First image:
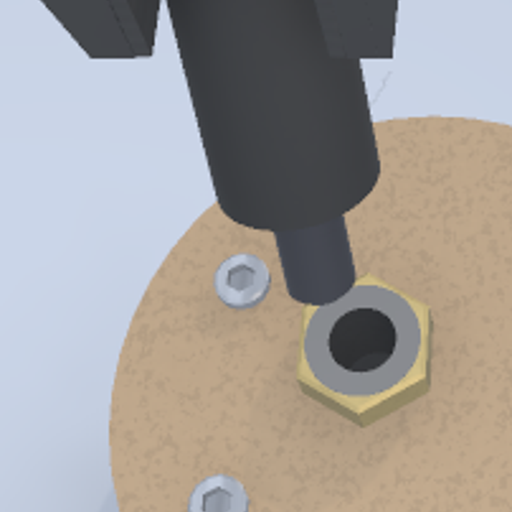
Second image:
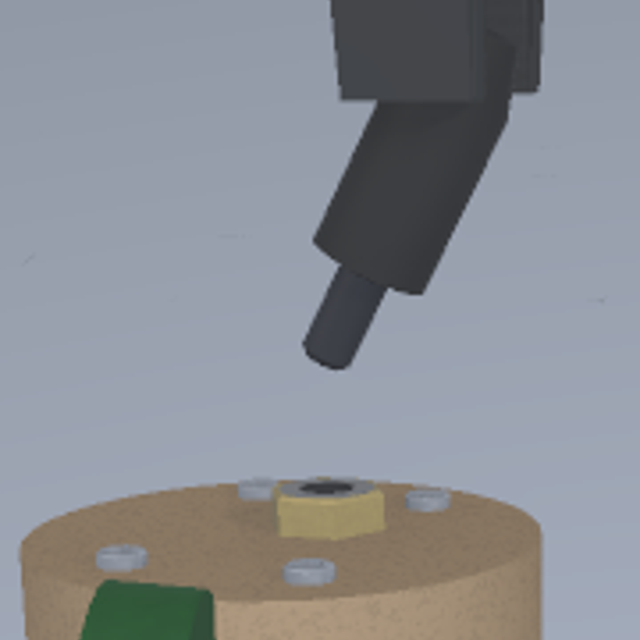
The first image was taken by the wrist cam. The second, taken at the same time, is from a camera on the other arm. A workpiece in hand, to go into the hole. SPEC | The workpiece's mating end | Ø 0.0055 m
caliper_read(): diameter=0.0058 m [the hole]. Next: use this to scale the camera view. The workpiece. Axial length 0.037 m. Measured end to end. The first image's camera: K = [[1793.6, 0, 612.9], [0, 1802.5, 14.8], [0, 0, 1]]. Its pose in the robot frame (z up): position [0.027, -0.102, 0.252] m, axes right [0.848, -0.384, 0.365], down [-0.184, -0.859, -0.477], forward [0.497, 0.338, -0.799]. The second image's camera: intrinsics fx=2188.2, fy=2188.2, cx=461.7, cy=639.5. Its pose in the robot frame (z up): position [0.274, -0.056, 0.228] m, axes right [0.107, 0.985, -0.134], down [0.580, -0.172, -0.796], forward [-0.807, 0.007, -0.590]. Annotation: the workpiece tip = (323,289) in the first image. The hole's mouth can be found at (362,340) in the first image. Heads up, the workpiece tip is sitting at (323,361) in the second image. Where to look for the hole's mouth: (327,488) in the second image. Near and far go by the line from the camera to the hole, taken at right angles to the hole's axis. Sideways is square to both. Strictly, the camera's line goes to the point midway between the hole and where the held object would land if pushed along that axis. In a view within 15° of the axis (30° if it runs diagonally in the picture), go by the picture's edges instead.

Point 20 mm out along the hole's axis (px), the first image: (331,246)
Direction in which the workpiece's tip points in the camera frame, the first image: [0.09, 0.84, 0.53]
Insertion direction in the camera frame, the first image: [0.00, 0.51, 0.86]
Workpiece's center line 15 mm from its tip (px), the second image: (385,230)
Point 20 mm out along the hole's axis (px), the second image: (320,295)
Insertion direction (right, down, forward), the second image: [0.01, 0.96, 0.28]
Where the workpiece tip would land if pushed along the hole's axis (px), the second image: (327,484)
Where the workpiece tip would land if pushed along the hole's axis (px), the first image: (344,347)
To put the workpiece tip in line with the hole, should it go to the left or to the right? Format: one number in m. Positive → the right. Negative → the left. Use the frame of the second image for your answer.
0.000
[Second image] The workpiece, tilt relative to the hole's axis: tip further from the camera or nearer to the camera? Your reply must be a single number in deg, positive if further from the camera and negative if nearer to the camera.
7
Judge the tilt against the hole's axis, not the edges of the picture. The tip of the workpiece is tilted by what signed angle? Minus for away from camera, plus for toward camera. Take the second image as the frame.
-7°
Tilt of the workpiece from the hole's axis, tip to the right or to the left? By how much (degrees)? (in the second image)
Left, 27°
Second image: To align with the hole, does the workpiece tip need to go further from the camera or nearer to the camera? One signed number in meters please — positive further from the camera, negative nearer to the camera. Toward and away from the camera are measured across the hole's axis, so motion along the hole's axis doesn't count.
-0.002
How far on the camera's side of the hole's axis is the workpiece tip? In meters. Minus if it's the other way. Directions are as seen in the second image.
-0.002
